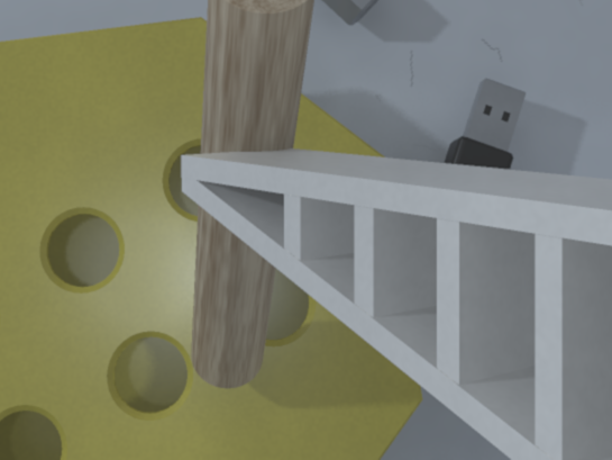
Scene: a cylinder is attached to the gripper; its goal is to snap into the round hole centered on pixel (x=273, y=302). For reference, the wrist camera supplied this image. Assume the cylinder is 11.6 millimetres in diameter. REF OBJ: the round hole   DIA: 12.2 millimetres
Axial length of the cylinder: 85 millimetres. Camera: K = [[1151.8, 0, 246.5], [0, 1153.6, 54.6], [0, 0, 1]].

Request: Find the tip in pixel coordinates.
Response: [227, 354]
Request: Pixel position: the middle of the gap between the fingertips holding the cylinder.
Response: [237, 55]
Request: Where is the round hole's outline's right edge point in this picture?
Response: [310, 302]
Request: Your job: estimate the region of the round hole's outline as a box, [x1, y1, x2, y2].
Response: [237, 265, 309, 340]
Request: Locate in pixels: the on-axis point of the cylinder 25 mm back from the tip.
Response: [235, 272]
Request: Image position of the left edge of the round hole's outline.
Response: [236, 302]
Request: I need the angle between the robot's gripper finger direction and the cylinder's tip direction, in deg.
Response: 52
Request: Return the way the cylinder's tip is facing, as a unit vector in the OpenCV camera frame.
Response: [-0.06, 0.67, 0.74]
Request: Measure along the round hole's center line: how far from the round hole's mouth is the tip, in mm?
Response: Hard to tell when looking along the axis: about 0 to 17 mm. A look from the side would help.
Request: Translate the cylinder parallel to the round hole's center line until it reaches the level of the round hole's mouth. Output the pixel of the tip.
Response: [227, 353]
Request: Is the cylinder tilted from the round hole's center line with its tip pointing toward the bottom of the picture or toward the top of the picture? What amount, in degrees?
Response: 31° down
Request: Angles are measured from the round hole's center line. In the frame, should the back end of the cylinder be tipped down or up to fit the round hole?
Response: down
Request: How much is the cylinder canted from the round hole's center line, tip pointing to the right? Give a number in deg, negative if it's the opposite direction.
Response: -2
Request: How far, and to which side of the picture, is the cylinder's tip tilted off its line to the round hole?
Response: 2° to the left
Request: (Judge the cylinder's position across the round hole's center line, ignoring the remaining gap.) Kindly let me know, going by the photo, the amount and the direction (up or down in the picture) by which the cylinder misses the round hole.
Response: Down, 8.1 mm
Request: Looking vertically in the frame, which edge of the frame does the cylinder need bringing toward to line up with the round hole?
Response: The top edge
